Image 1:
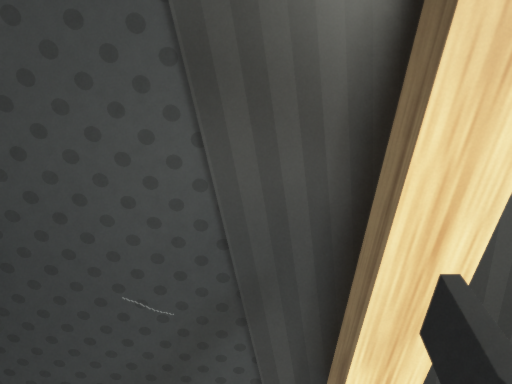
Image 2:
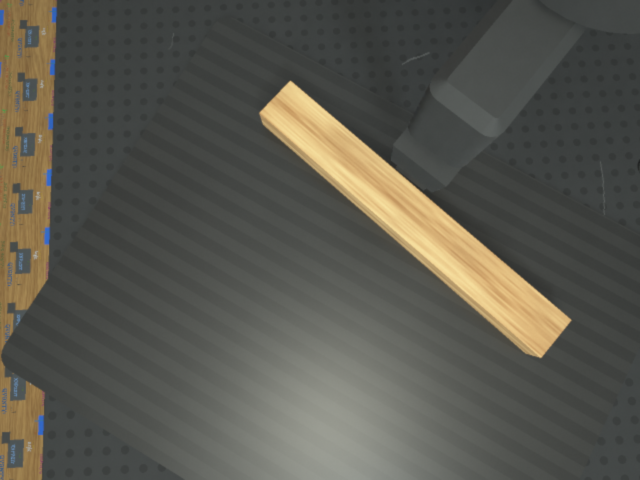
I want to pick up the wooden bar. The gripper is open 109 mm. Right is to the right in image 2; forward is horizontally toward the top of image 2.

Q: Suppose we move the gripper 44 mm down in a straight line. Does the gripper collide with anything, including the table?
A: Yes
